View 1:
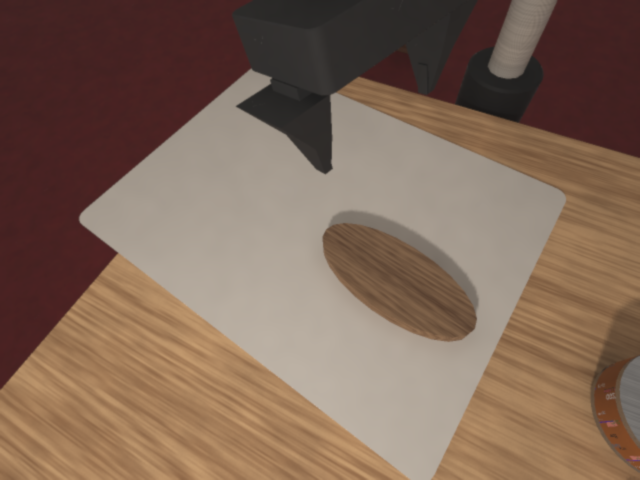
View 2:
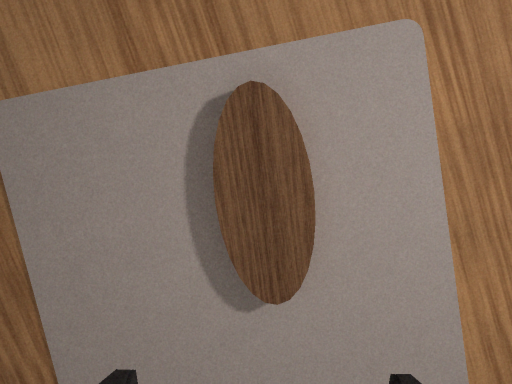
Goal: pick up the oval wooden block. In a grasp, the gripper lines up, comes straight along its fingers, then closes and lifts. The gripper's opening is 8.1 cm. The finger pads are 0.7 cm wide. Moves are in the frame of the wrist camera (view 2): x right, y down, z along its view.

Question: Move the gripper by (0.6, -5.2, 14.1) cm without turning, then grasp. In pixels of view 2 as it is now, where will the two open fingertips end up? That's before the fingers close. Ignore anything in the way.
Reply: (208, 204) and (326, 204)

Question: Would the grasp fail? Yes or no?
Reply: Yes

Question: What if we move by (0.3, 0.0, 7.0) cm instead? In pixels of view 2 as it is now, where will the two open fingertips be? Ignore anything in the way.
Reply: (185, 310) and (346, 313)

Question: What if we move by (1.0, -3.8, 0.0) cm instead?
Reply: (167, 259) and (419, 262)
